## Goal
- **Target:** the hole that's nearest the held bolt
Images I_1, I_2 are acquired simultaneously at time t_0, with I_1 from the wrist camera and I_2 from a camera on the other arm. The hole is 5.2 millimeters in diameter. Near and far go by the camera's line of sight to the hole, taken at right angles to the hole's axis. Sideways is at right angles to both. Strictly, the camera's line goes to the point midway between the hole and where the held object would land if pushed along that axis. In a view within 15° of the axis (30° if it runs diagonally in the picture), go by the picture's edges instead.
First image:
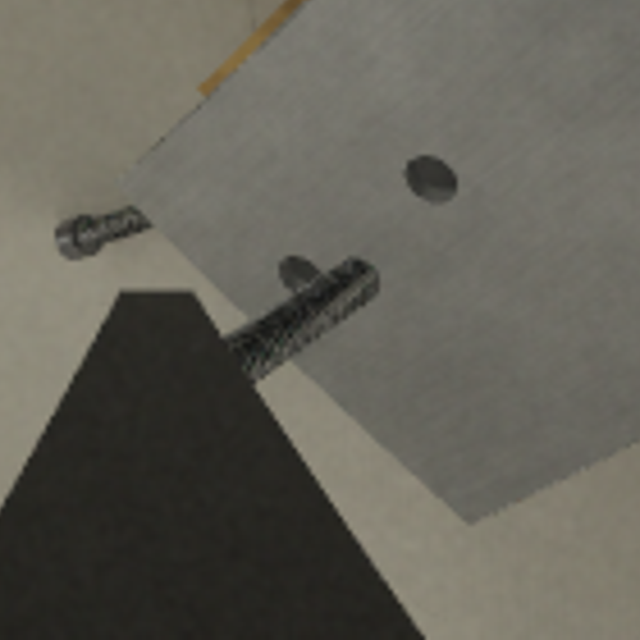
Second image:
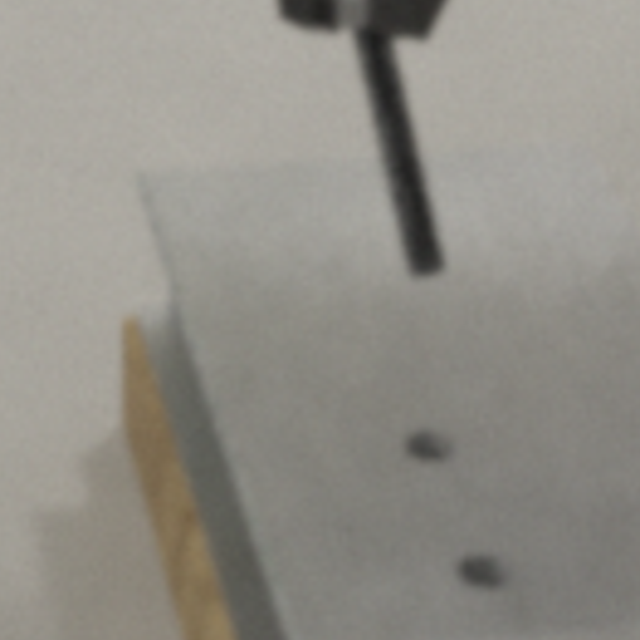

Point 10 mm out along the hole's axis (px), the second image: (435, 359)
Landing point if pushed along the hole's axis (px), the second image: (417, 428)
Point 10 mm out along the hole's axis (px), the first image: (382, 243)
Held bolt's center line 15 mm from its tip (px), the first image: (265, 342)

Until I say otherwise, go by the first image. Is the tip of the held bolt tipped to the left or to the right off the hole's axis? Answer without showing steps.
Right

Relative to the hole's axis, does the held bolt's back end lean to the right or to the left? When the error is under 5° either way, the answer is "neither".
Left
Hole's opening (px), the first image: (431, 179)
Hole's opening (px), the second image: (429, 446)
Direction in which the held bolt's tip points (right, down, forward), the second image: [0.24, 0.91, 0.33]

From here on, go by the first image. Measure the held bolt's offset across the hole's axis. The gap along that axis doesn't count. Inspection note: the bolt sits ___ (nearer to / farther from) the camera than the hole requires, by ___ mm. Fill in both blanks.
Nearer to, 3.2 mm

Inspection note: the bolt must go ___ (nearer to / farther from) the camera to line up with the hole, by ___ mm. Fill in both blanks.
Farther from, 3.2 mm
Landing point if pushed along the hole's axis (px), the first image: (449, 159)

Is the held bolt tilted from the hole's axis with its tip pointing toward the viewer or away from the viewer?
Away

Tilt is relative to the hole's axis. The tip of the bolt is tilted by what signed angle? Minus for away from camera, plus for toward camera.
-16°
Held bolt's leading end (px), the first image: (359, 279)
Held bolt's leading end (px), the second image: (427, 271)

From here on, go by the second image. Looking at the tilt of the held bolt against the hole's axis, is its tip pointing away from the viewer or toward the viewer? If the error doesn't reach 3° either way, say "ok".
Toward

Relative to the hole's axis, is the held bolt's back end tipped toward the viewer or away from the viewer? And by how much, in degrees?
Away, 10°

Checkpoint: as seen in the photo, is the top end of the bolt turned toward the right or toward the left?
left
